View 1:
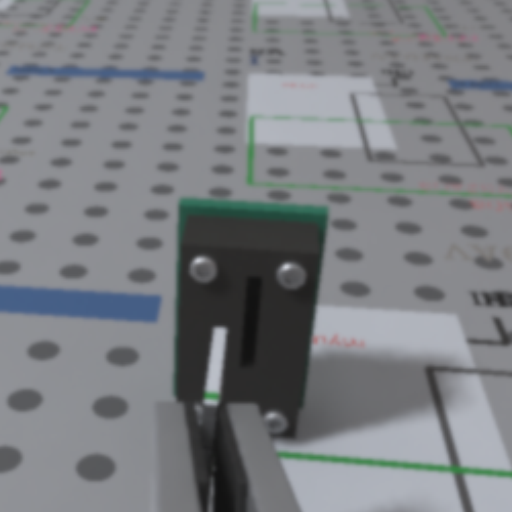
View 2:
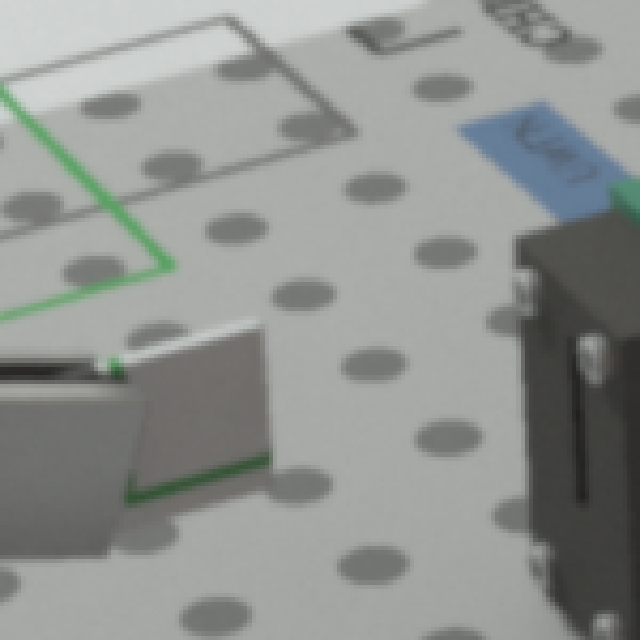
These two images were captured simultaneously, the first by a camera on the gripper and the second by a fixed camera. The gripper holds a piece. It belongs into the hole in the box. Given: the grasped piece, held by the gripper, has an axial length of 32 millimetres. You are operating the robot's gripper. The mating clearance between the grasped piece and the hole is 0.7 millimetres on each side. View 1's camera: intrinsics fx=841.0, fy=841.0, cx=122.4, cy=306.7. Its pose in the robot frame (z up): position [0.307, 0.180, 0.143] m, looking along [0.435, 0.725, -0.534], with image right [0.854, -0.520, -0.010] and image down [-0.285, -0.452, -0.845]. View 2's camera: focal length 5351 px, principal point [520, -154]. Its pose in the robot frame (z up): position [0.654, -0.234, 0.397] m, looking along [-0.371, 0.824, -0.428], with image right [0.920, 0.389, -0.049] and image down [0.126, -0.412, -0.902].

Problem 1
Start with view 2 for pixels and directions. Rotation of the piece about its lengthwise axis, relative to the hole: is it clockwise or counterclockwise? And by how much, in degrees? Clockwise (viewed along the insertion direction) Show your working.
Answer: Across its leading end, its midline runs from [260, 320] to [272, 483]
Matched to the hole, that would run from [259, 319] to [273, 484]
So it's rolled about 1° clockwise
Answer: clockwise, 1°
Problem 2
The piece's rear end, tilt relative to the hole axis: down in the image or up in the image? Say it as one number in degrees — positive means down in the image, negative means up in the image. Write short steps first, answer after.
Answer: Leading end at [266, 402]
10 mm back along its center line: [193, 424]
If it were straight, that would be at [193, 424]
The difference has a component of 0.0 px down in the image
At about 8.05 px/mm, that's 0.0 / 8.05 = 0.0 mm
Its rear end leans asin(0.0 / 10) = 0° that way
Answer: 0
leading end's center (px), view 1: [216, 381]
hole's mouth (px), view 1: [250, 323]
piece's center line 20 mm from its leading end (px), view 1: [207, 454]
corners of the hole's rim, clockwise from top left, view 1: [247, 276], [262, 277], [254, 368], [239, 367]
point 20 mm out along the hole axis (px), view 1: [246, 375]
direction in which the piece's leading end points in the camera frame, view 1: [0.17, -0.53, 0.83]
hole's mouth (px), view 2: [578, 425]
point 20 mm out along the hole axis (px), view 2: [438, 467]
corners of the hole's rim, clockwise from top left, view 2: [568, 334], [580, 346], [588, 515], [576, 502]
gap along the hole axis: 40.3 mm
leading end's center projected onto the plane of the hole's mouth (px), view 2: [554, 318]
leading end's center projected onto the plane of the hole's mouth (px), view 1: [229, 273]
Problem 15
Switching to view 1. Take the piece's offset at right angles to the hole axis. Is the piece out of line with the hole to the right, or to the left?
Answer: left
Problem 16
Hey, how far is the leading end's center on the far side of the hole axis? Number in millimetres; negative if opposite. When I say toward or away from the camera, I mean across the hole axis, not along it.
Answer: -13.0
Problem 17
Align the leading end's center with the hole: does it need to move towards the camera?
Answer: no
